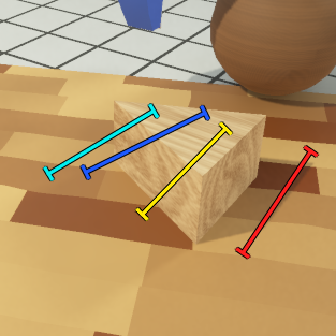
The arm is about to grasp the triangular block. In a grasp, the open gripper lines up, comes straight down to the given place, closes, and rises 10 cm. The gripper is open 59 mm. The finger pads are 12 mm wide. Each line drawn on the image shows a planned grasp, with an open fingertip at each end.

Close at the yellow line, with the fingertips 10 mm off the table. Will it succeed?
Yes.
